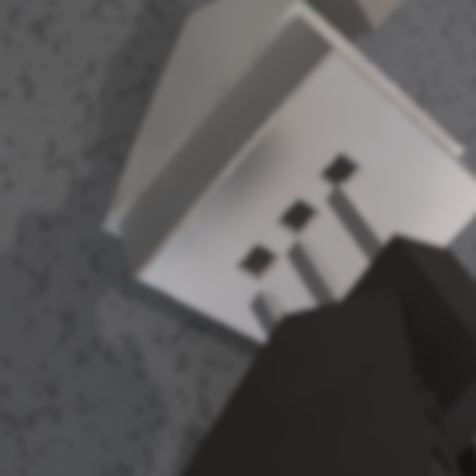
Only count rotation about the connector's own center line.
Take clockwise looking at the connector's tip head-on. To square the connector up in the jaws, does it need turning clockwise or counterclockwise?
counterclockwise
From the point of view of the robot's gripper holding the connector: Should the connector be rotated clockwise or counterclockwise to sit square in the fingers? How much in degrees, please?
clockwise, 30°
